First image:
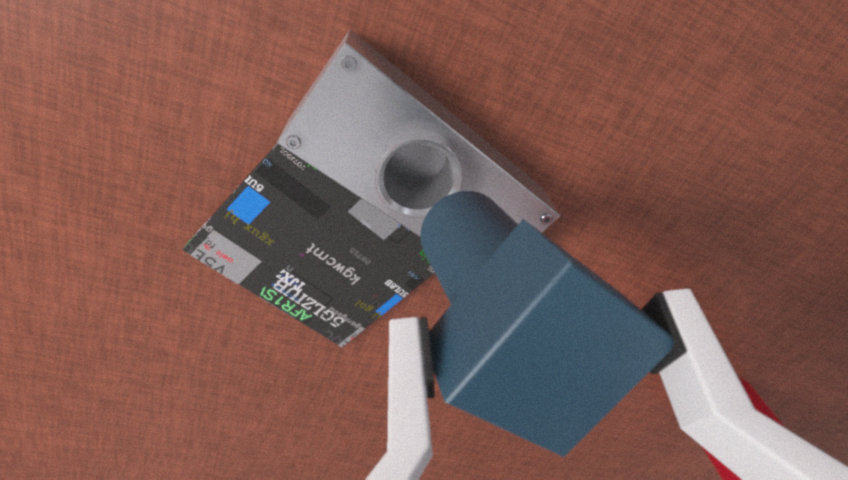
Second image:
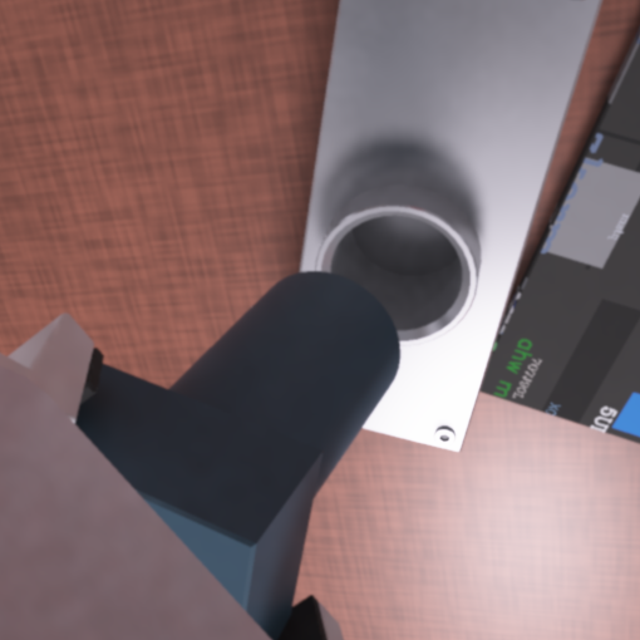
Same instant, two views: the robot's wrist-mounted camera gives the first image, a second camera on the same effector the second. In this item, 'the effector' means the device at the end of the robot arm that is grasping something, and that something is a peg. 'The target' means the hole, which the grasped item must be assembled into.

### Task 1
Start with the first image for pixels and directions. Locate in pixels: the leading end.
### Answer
(462, 232)

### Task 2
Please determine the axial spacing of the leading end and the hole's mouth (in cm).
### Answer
4.6 cm

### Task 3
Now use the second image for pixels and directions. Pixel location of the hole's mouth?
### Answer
(394, 279)

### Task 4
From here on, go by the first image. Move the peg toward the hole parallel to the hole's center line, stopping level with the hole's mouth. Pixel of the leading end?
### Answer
(447, 177)

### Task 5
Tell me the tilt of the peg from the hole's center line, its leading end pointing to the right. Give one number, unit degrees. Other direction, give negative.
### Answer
-10

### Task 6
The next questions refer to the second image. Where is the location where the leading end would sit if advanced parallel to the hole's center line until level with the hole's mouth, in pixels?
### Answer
(363, 239)

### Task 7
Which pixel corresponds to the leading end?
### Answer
(326, 342)

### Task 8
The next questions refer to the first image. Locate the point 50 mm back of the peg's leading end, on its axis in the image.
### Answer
(518, 306)

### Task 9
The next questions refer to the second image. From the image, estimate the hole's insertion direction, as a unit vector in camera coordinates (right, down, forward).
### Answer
[0.31, -0.58, 0.76]

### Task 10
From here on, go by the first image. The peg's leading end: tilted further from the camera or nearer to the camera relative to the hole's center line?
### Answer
Further

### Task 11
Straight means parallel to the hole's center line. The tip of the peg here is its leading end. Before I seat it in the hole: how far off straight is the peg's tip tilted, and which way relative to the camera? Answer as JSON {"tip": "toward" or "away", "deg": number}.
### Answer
{"tip": "away", "deg": 6}

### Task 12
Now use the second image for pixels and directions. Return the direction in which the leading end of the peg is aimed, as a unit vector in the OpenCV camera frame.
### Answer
[0.49, -0.50, 0.71]

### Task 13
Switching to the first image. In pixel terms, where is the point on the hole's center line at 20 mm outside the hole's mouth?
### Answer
(422, 202)

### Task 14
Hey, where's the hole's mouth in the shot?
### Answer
(419, 180)

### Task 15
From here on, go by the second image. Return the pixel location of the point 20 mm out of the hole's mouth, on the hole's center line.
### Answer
(381, 322)

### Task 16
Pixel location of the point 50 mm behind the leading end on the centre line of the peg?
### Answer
(207, 483)

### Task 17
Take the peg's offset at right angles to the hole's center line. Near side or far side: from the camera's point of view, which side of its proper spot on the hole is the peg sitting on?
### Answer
Near side

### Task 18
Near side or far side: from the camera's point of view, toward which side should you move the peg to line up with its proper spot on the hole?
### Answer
Far side
